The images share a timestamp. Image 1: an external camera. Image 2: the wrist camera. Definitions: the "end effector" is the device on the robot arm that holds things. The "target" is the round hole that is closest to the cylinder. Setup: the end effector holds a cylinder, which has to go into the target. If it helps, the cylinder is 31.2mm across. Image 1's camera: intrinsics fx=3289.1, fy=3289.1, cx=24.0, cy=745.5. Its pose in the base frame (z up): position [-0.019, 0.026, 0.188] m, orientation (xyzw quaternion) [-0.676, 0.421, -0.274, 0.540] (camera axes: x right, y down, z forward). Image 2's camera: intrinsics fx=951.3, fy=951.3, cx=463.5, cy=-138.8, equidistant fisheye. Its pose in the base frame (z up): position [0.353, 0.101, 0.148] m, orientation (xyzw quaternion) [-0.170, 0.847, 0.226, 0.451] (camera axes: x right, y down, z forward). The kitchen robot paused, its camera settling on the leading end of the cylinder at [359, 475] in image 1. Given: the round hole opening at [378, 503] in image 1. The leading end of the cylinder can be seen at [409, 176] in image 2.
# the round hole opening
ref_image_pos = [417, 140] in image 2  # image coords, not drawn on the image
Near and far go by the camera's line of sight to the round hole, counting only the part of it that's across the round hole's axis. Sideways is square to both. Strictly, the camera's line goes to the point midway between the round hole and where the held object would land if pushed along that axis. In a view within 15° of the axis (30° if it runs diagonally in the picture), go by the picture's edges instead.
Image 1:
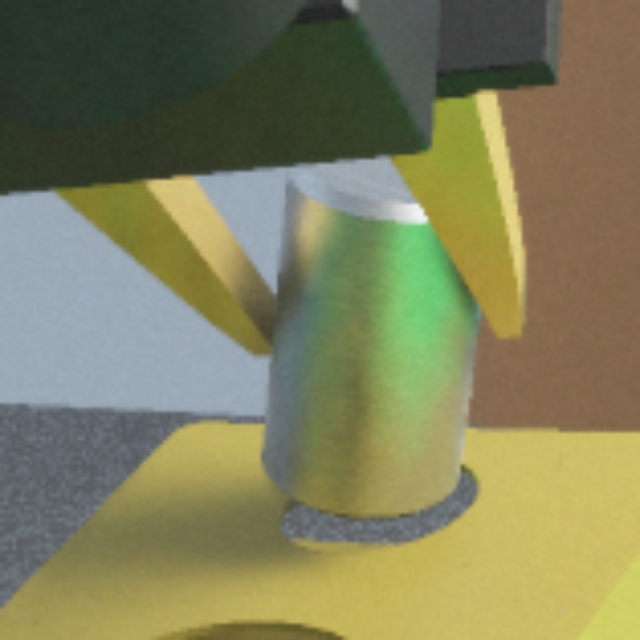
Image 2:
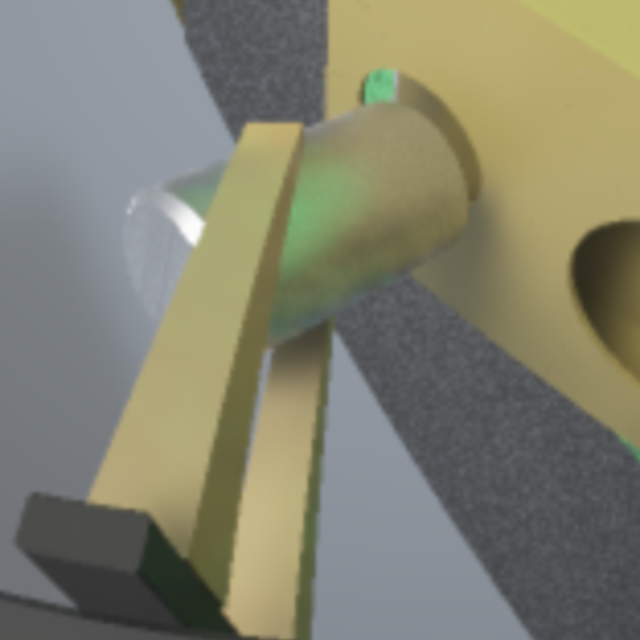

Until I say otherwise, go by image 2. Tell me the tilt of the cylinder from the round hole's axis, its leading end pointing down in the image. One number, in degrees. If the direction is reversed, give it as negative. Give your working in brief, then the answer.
Leading end at [409, 176]
50 mm back along its center line: [191, 277]
If it were straight, that would be at [201, 335]
The difference has a component of 51.7 px up in the image
At about 6.28 px/mm, that's 51.7 / 6.28 = 8.2 mm
Its back end leans asin(8.2 / 50) = 9° that way, so its leading end points down in the image
So: 9
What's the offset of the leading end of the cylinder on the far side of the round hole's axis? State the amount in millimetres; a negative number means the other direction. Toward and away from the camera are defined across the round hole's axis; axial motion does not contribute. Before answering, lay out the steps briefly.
Image 2: leading end at [409, 176], round hole at [417, 140]
Image 1: leading end at [359, 475], round hole at [378, 503]
Let g be the gap along the axis, d the offset away from image 2's camera, and s the offset downward in image 2
s ≈ 4.5 mm
In image 2 it looks 5.4 mm out along the axis: 0.87 g + 0.49 d - 0.01 s = 5.4
In image 1 it looks -2.2 mm across the axis (right is positive): -0.57 d - 0.82 s = -2.2
Solving: g = 7.7 mm, d = -2.6 mm
So: -2.6
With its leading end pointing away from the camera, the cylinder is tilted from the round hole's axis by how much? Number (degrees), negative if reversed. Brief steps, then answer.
If it were straight, the cylinder would be seen about 62° from end-on
It's seen about 49° from end-on
Its back end leans 62 - 49 = 13° towards the camera, so its leading end points away from the camera
So: 13
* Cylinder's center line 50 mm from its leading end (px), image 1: [391, 185]
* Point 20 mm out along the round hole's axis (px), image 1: [355, 391]
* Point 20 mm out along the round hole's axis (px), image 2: [343, 197]
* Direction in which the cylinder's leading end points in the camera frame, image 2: [0.63, -0.10, 0.77]
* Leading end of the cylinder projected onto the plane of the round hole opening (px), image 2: [437, 153]
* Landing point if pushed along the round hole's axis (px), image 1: [368, 518]
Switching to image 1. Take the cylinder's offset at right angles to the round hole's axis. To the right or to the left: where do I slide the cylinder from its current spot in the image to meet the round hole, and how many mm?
To the right, 2.2 mm
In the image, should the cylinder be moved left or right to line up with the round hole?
Right
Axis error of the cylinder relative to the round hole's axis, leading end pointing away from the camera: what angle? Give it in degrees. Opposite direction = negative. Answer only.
6
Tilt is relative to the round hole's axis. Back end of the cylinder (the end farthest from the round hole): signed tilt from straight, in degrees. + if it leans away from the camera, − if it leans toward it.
-6°
